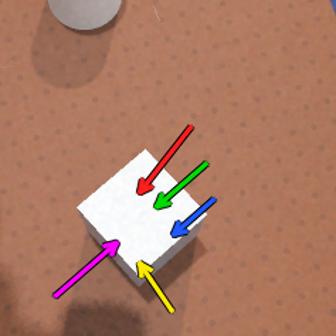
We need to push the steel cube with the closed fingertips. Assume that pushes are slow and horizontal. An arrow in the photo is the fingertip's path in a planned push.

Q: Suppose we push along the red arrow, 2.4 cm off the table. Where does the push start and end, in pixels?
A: From (190, 127) to (139, 192)

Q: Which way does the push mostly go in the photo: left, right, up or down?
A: down

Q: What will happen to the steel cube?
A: It slides, and turns counterclockwise by about 15° (seen from above).
